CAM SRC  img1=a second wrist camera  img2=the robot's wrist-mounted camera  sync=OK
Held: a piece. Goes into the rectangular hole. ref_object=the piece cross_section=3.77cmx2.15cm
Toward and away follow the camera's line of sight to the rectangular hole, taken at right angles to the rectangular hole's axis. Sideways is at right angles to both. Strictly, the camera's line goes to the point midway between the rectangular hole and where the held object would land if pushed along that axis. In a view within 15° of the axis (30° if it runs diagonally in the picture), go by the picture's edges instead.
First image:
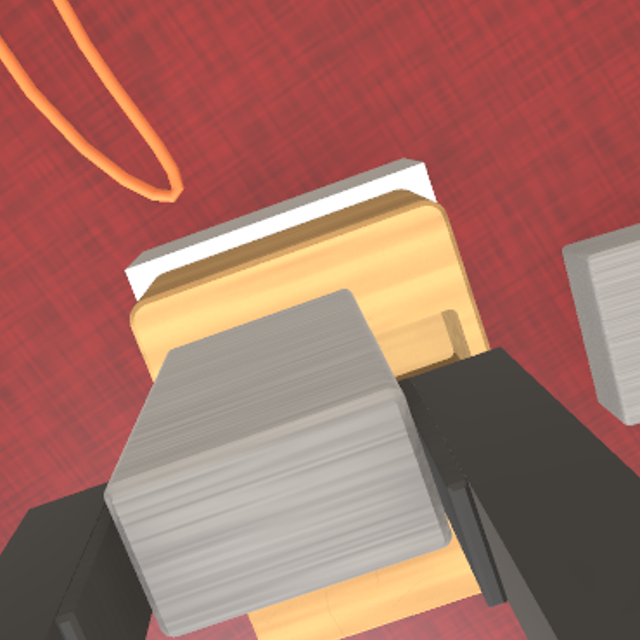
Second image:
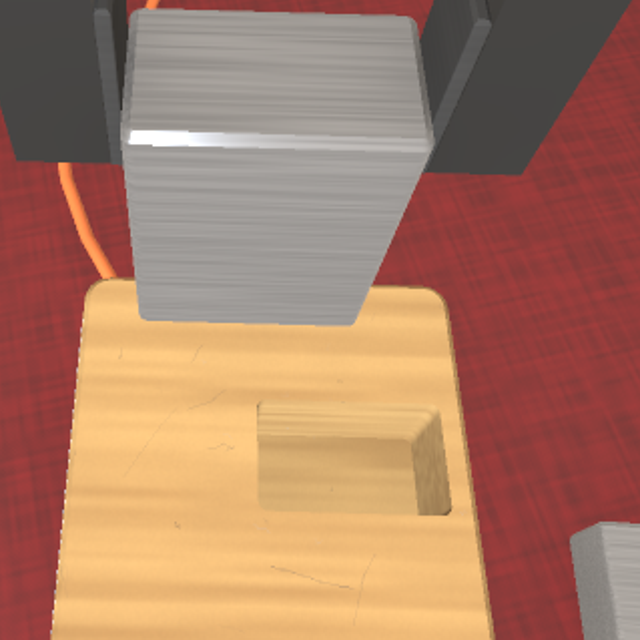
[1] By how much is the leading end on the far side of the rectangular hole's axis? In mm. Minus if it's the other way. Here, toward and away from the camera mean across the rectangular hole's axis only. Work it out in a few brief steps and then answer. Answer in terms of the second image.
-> The second image: leading end at (246, 269), rectangular hole at (351, 455)
The first image: leading end at (275, 368), rectangular hole at (395, 373)
Let g be the gap along the axis, d the offset away from the second image's camera, and s the offset to the right in the second image
s ≈ -30.0 mm
In the second image it looks 15.3 mm out along the axis: 0.3 g + 0.92 d + 0.26 s = 15.3
In the first image it looks -11.0 mm out along the axis: 0.35 g - 0.82 d + 0.45 s = -11.0
Solving: g = 37.4 mm, d = 12.9 mm
Answer: 12.9

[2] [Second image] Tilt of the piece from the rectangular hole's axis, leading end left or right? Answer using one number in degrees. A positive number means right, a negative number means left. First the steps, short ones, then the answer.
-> Leading end at (246, 269)
50 mm back along its center line: (270, 105)
If it were straight, that would be at (270, 105)
The difference has a component of 0.0 px left
At about 7.56 px/mm, that's 0.0 / 7.56 = 0.0 mm
Its tail end leans asin(0.0 / 50) = 0° that way
Answer: 0

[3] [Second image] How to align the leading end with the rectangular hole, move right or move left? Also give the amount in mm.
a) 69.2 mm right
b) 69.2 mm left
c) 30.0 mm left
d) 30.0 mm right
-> d
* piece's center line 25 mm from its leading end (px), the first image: (276, 417)
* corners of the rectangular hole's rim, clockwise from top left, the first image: (307, 358), (455, 307), (482, 388), (336, 438)
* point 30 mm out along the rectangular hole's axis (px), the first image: (419, 420)
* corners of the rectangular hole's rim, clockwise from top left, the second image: (256, 399), (439, 404), (453, 516), (258, 510)
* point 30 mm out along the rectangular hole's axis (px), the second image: (380, 412)
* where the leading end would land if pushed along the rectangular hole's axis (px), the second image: (235, 343)
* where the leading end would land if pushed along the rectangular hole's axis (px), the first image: (274, 320)
